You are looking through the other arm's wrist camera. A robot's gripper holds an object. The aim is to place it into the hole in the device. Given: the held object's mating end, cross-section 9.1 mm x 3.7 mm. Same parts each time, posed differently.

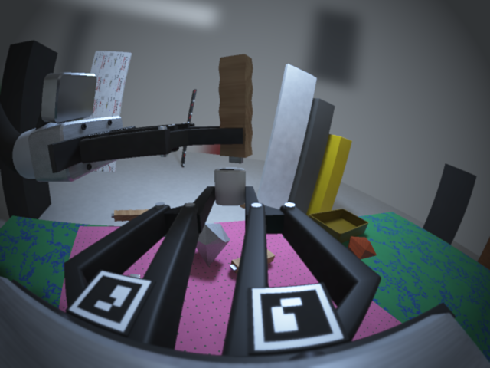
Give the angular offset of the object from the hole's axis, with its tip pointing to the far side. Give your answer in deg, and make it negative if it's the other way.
5
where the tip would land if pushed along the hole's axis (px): [236, 168]

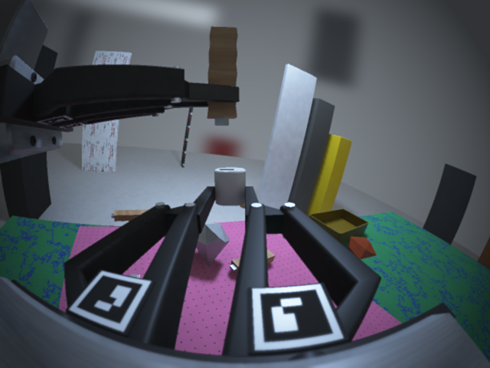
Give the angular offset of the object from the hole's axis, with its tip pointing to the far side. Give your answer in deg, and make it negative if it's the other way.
-2
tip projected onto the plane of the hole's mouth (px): [222, 168]

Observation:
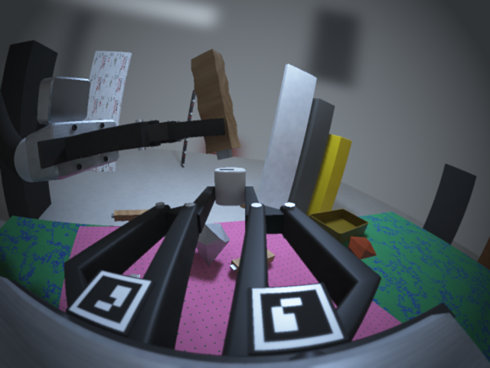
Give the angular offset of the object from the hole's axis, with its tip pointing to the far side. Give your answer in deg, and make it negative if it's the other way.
-7
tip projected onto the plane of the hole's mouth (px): [225, 171]
